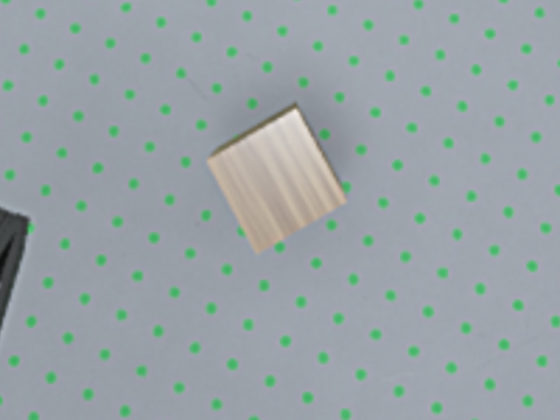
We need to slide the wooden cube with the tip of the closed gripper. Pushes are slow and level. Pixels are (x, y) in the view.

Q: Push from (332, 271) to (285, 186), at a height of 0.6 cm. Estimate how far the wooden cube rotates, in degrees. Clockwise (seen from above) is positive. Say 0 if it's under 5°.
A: 0
